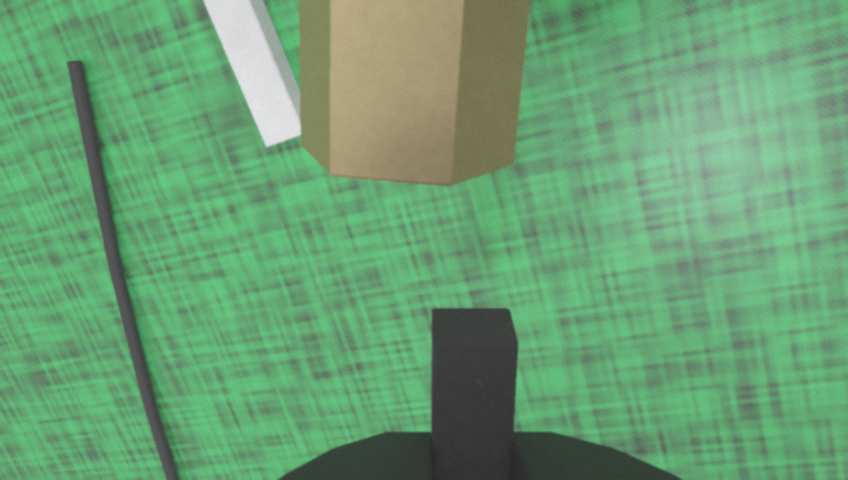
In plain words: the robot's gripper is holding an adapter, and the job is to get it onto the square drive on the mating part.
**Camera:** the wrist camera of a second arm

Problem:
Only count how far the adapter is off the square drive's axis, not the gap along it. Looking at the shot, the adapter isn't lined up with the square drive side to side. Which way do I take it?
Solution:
Right
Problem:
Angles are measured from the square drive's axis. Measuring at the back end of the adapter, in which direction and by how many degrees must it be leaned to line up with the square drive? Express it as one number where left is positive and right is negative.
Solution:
+3°
